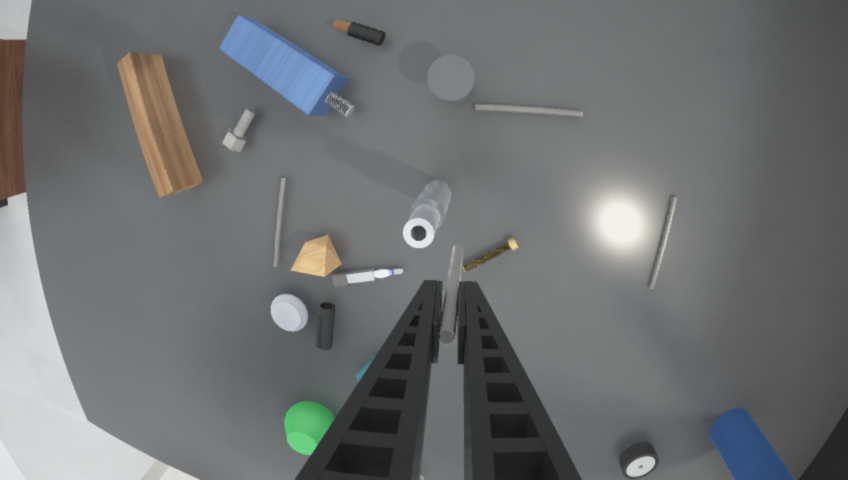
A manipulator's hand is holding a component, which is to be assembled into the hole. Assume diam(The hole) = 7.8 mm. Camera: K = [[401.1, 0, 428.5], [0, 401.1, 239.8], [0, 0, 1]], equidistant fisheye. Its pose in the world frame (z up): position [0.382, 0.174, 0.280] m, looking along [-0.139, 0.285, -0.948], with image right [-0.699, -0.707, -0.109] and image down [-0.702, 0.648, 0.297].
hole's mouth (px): (418, 233)
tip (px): (457, 249)
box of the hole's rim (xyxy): [410, 225, 426, 241]
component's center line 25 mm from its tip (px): (455, 270)
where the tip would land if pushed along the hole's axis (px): (459, 241)
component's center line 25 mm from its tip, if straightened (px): (455, 270)
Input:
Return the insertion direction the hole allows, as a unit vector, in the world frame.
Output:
[0.00, 0.00, -1.00]
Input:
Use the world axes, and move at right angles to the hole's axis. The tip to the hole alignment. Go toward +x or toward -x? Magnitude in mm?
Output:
16 mm +x
